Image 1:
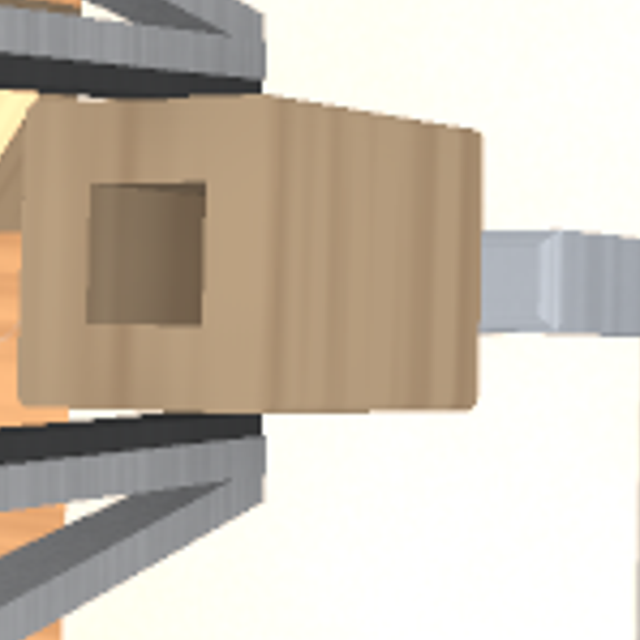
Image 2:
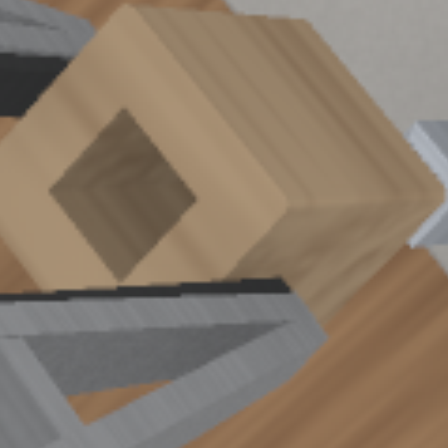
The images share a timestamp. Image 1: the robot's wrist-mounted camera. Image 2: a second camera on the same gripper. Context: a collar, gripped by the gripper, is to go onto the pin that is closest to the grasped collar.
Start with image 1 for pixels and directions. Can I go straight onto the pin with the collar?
Yes. It's lined up and straight, so push it straight on.

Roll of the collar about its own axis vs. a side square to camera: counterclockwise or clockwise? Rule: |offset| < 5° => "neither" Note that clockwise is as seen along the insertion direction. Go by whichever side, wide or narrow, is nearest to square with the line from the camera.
neither

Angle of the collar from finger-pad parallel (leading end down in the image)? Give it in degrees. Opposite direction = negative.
2.7
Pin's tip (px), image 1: [507, 279]
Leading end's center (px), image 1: [363, 269]
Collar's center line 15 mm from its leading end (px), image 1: [202, 258]
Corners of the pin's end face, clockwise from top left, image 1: [477, 244], [539, 244], [537, 315], [475, 315]
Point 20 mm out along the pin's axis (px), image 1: [321, 266]
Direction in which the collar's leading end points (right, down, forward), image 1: [0.43, 0.05, 0.90]
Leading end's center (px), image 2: [299, 186]
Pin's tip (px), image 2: [407, 184]
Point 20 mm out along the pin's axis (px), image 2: [259, 191]
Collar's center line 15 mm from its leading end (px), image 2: [168, 192]
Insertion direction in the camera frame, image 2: [0.38, -0.02, 0.93]
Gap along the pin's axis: 15.4 mm
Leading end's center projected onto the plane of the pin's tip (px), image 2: [409, 181]
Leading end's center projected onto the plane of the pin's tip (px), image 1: [503, 279]
